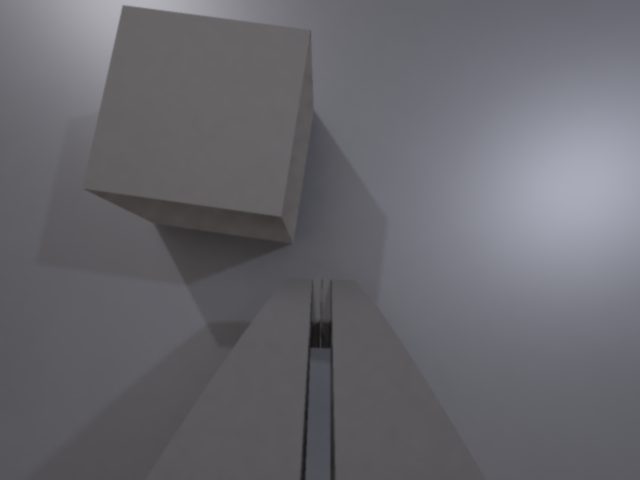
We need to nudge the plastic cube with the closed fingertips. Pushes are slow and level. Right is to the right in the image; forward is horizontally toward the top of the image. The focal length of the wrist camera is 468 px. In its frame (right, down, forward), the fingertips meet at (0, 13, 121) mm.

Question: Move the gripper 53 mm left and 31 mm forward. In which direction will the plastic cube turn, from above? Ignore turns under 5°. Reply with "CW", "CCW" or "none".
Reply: CW

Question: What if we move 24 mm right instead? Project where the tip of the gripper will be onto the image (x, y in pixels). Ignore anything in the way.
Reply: (413, 292)
